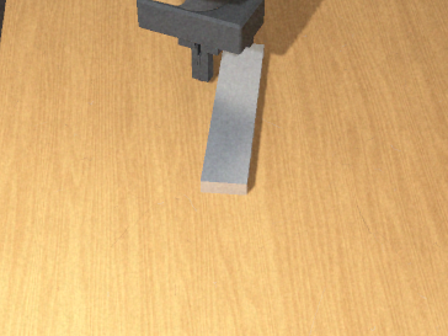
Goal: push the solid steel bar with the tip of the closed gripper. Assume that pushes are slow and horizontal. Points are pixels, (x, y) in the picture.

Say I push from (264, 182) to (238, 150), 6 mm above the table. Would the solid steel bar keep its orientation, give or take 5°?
No
